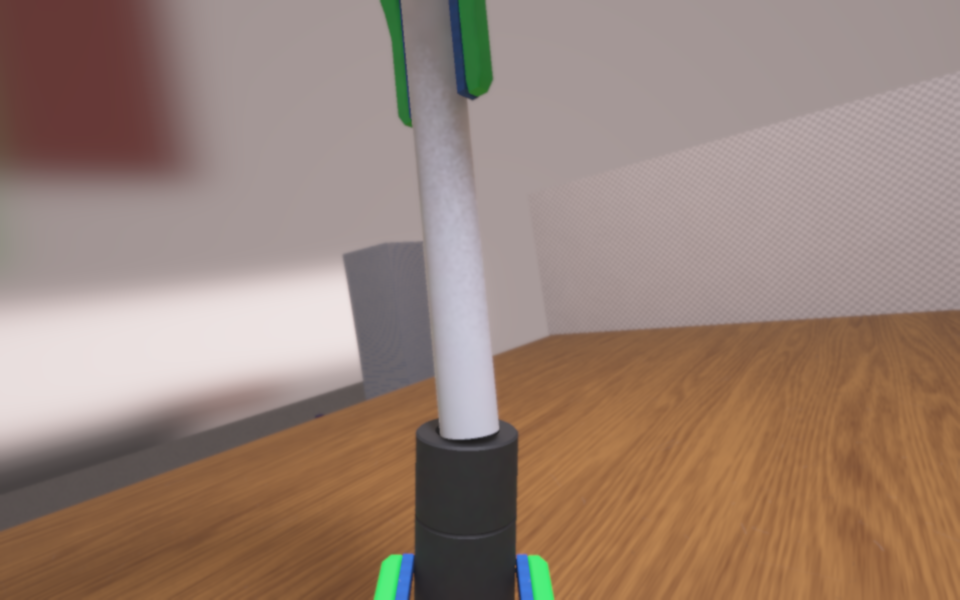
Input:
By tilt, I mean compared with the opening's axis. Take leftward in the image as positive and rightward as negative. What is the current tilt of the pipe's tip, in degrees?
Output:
-6°

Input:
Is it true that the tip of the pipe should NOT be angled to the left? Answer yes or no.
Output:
no

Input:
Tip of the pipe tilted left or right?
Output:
Right

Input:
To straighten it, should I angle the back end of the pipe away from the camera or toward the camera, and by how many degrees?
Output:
Toward the camera, 5 degrees

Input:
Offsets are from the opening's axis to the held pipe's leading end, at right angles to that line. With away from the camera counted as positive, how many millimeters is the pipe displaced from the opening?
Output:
-3.6 mm

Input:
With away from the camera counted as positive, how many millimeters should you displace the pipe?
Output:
3.6 mm

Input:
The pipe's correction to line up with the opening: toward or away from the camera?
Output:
Away
